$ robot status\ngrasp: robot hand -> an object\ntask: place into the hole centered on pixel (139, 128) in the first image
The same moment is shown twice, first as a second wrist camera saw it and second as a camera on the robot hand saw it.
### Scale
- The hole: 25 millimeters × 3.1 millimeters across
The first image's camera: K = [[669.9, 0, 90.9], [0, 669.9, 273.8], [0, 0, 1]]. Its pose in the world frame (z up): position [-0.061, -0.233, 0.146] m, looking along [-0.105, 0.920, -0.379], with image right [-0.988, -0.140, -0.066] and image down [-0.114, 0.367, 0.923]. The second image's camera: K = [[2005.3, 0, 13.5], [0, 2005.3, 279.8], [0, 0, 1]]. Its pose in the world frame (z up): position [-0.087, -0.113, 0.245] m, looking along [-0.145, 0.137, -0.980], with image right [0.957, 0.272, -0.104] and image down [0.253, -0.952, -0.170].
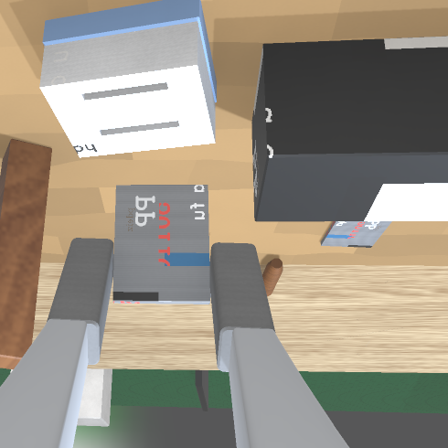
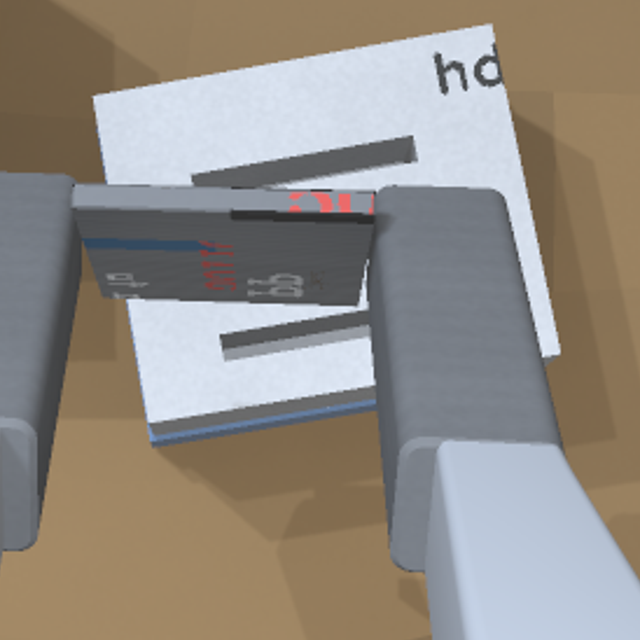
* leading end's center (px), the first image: [161, 186]
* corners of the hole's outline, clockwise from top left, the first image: [99, 130], [178, 120], [179, 126], [101, 135]
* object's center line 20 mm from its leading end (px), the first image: [161, 257]
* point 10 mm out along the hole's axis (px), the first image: [137, 156]
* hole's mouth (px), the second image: [303, 168]
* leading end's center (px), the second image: [230, 292]
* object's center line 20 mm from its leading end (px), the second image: [225, 237]
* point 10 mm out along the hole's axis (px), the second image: [307, 147]
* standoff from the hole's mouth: 32 mm
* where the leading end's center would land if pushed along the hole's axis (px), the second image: [229, 339]
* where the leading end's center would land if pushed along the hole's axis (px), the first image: [164, 88]
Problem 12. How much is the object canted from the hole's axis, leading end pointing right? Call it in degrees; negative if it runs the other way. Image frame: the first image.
-1
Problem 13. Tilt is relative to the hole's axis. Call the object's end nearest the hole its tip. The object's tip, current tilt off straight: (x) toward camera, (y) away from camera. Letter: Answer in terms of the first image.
x
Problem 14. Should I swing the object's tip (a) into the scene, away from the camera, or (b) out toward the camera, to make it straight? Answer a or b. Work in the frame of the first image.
a
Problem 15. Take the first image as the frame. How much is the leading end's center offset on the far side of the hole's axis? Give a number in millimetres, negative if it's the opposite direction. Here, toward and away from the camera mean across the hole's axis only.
-20
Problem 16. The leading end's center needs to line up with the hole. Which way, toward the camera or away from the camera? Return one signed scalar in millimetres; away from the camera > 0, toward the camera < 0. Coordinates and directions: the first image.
20
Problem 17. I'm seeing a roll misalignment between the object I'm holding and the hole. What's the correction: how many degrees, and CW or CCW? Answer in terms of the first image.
12° CCW
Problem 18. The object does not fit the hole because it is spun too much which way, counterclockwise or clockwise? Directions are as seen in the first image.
clockwise
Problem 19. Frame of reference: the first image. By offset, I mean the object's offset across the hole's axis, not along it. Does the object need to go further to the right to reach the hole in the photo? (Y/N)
N
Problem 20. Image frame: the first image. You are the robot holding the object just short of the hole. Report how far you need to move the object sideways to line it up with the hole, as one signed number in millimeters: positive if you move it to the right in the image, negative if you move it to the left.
-7 mm
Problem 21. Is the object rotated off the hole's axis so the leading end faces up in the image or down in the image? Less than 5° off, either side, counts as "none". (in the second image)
none
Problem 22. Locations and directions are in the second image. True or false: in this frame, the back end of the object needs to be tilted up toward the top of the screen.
False
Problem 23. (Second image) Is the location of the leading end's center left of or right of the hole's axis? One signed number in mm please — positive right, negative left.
-9
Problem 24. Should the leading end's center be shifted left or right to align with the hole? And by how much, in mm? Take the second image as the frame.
9 mm right
